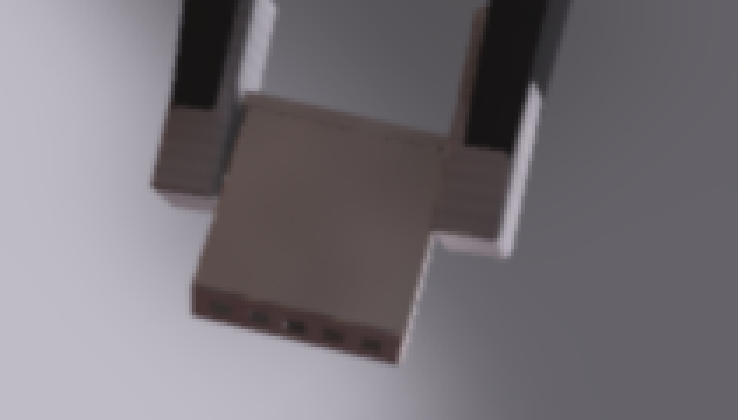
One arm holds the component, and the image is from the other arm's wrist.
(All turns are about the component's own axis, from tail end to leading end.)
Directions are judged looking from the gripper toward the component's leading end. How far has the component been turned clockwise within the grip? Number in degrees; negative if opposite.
-12
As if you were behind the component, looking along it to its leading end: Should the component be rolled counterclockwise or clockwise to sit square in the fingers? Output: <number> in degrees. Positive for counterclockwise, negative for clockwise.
-12
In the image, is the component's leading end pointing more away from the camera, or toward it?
Toward
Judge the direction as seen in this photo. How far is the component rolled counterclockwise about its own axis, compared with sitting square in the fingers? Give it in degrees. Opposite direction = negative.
-12
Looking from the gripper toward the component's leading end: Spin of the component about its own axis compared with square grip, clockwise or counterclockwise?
Counterclockwise
